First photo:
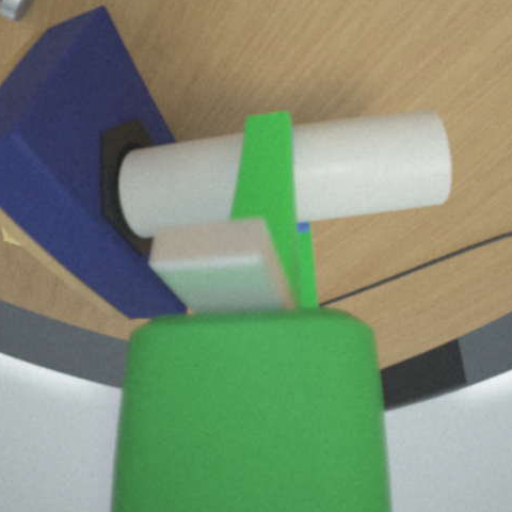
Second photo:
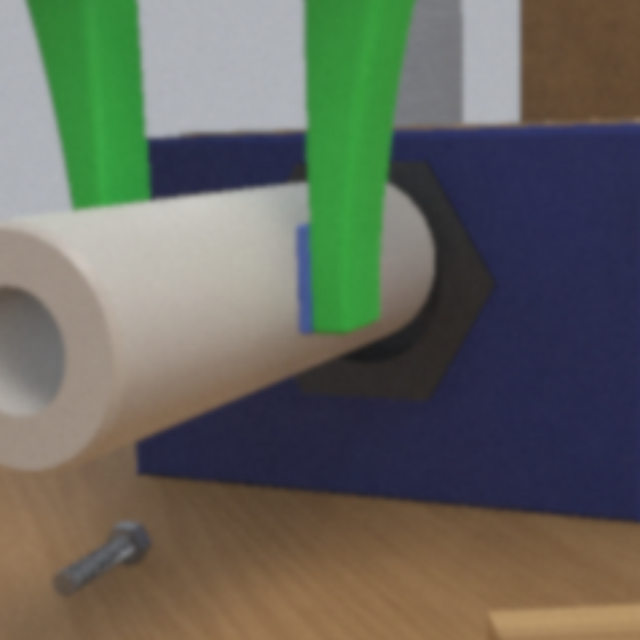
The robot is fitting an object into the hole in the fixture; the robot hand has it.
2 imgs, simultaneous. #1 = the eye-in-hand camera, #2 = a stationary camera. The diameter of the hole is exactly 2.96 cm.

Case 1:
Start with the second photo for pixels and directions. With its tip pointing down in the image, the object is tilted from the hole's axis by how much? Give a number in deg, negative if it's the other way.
1
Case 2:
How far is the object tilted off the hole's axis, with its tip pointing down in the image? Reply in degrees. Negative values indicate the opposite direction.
1
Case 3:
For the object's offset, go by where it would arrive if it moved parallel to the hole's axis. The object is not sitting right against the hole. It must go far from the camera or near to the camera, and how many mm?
Far from the camera, by 1.5 mm.
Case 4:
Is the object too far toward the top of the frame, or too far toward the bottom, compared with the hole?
Too far toward the top
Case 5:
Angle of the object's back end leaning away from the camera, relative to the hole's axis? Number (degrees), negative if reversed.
3
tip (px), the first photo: (141, 193)
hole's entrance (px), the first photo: (140, 184)
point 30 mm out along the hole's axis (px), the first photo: (223, 169)
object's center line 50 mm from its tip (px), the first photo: (294, 174)
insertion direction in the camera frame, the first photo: [-0.98, 0.16, 0.15]
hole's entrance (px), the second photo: (361, 282)
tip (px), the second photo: (358, 258)
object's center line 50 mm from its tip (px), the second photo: (213, 297)
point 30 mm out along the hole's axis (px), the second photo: (293, 306)
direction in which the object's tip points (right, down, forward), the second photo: [0.44, -0.18, 0.88]
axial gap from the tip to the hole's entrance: 1.9 mm
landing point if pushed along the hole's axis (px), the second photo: (361, 257)
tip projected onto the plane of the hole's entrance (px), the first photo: (137, 194)
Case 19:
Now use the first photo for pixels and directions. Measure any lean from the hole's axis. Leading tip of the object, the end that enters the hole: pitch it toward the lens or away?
Away
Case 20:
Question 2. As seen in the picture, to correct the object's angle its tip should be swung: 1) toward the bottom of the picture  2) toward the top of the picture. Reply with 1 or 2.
1
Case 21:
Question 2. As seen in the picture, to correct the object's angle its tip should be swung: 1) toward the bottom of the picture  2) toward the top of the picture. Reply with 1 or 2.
1
